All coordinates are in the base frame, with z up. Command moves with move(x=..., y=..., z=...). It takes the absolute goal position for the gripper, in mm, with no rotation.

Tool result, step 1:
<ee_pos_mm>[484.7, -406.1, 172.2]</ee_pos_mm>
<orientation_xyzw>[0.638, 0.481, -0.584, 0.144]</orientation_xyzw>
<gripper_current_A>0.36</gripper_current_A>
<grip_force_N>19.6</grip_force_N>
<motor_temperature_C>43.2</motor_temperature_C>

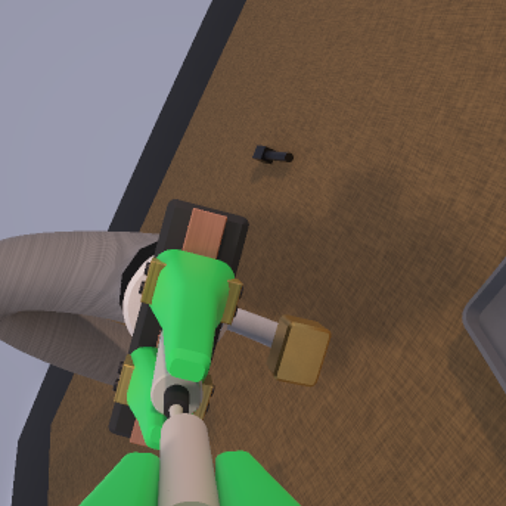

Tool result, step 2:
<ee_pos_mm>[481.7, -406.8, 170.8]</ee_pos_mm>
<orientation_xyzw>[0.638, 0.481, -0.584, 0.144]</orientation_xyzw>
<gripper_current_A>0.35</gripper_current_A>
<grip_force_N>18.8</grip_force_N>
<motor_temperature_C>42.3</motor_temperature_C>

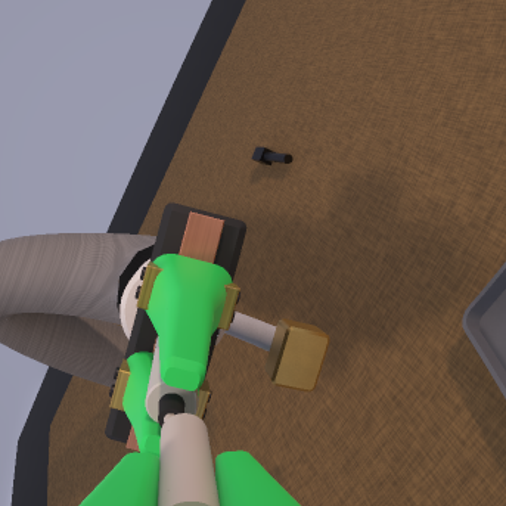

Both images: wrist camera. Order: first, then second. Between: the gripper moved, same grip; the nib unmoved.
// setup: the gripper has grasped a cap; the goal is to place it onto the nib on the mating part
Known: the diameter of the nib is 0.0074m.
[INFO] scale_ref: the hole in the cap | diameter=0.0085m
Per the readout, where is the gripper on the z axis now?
170.8

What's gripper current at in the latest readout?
0.35 A
